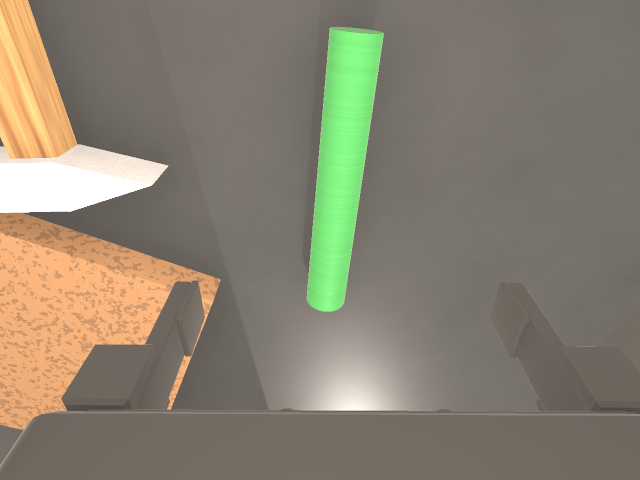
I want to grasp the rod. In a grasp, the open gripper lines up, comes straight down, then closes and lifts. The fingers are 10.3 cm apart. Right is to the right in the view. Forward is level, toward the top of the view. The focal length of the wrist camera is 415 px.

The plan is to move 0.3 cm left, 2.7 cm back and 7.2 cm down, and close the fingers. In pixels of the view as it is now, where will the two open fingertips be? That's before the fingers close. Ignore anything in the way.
[236, 251] and [429, 252]

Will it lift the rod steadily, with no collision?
No.
